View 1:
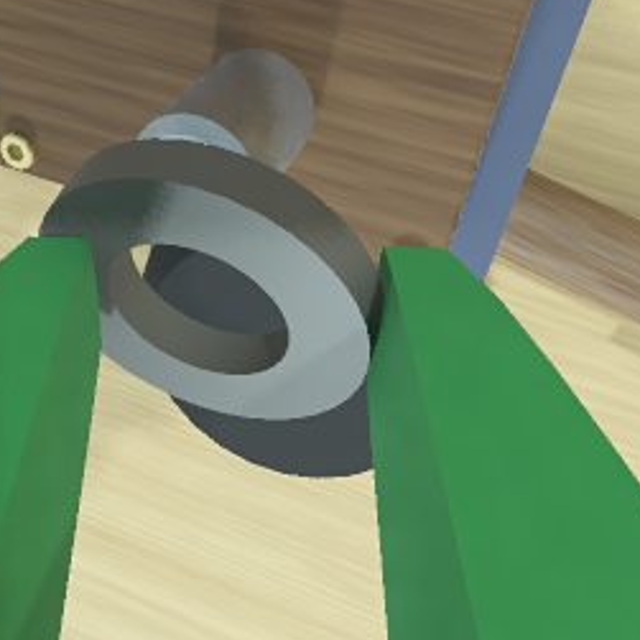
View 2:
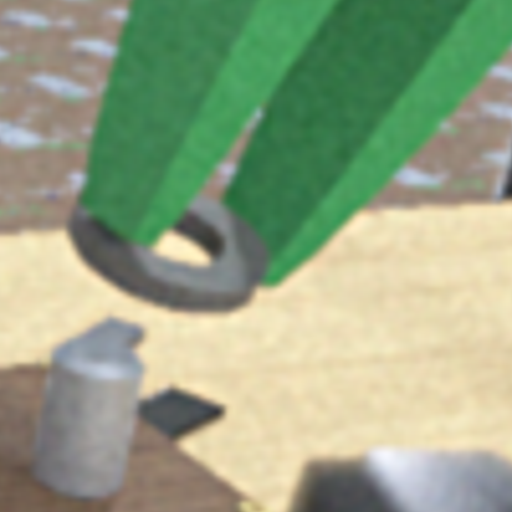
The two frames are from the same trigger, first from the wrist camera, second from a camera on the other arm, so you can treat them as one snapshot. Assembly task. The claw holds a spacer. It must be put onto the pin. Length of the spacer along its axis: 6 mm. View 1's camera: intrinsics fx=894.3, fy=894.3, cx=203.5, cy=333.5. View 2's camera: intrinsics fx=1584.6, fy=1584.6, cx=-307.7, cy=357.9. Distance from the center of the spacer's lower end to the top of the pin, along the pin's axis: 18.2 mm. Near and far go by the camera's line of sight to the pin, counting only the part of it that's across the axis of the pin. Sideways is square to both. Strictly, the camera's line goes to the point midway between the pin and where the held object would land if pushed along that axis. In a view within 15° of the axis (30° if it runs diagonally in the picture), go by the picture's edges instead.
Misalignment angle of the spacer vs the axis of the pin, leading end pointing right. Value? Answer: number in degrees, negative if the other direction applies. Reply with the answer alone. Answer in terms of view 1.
-8.6
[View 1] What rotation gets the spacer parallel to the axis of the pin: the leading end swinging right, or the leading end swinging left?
right
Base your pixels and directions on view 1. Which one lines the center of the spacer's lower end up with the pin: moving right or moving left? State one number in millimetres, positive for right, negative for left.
-9.4
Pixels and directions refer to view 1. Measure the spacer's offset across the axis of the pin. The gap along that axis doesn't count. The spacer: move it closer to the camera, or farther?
Farther
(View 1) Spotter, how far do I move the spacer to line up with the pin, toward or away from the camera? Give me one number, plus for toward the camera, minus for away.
-6.5 mm
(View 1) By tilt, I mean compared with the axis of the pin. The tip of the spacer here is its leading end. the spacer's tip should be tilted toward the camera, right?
no
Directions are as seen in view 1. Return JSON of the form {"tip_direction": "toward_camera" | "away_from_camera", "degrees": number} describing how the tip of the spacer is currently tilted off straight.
{"tip_direction": "toward_camera", "degrees": 13.6}
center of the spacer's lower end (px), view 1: [216, 273]
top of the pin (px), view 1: [186, 186]
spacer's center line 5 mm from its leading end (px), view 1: [200, 306]
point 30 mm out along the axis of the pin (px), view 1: [75, 309]
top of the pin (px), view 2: [100, 350]
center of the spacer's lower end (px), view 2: [160, 256]
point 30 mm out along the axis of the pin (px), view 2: [128, 204]
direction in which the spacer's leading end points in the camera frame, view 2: [-0.20, 0.77, 0.61]
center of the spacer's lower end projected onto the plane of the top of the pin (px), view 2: [143, 342]
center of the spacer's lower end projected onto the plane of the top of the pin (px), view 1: [269, 200]
